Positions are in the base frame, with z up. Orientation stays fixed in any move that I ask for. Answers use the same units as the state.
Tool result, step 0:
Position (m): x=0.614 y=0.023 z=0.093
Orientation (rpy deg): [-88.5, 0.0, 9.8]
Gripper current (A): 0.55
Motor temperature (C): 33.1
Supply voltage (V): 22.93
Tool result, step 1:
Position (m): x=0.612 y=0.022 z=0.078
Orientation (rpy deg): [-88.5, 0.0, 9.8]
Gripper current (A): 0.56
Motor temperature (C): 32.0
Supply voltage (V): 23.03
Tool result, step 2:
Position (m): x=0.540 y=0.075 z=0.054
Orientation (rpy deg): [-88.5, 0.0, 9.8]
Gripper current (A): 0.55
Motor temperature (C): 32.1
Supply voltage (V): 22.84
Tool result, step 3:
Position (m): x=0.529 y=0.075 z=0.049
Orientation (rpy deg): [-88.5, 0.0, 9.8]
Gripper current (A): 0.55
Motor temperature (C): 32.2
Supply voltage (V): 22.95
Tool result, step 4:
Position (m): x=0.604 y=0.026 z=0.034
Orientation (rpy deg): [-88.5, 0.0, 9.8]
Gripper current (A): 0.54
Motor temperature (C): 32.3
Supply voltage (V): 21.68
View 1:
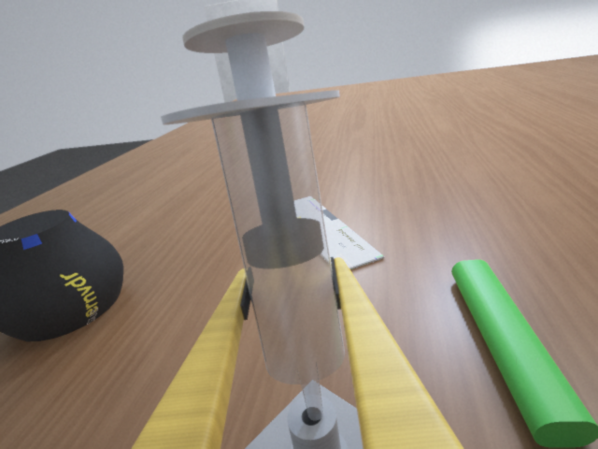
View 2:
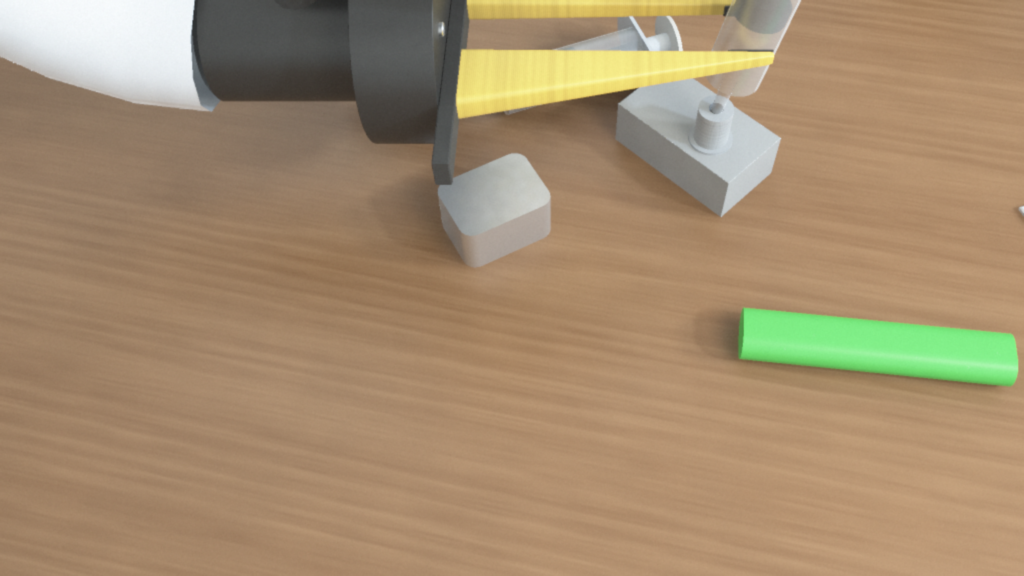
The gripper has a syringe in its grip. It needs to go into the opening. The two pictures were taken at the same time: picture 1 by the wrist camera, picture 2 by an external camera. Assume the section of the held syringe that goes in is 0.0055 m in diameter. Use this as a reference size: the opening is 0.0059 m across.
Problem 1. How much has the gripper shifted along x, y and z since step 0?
x=-0.010 y=0.003 z=-0.059
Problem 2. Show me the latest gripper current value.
0.54 A
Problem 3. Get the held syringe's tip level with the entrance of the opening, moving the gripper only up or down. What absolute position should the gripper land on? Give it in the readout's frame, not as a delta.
x=0.604 y=0.026 z=0.033
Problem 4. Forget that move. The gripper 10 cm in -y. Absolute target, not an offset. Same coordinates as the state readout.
x=0.604 y=-0.074 z=0.034
